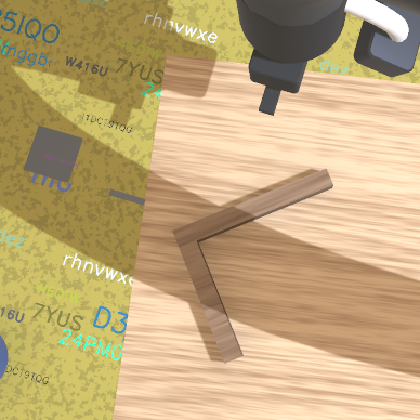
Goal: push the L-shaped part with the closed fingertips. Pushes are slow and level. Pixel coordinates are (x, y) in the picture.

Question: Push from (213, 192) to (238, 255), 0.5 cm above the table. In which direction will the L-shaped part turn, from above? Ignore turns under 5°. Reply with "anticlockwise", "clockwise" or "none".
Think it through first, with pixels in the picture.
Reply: In the picture, it goes mostly down.
The center of mass is at (235, 248).
The push's line passes through the center of mass.
Pushing down, through the center of mass, slides it with almost no turn.
Answer: none
